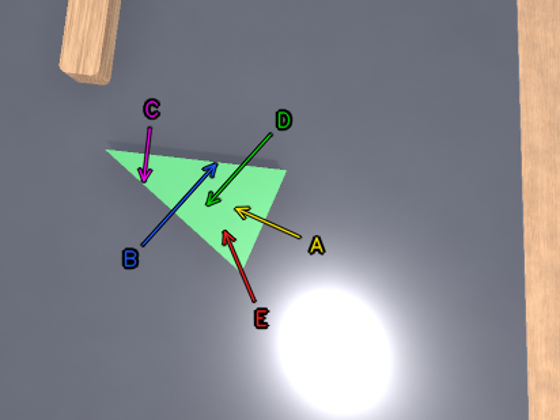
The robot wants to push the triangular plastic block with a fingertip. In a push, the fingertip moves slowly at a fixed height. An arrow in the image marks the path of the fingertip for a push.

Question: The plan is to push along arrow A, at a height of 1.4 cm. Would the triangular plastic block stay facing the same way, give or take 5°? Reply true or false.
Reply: true
